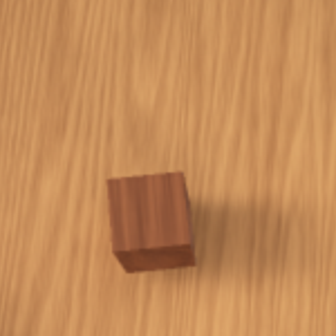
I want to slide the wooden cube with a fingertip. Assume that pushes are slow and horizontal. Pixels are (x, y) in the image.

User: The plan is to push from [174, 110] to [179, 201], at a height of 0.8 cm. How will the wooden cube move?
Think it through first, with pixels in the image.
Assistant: In the image, it goes mostly down.
The center of mass is at [153, 224]. Projected to the push's height, it's at [154, 228].
The push's line passes right of the center of mass.
Pushing down, right of the center of mass, turns it clockwise.
Answer: It slides, and turns clockwise by about 35° (seen from above).
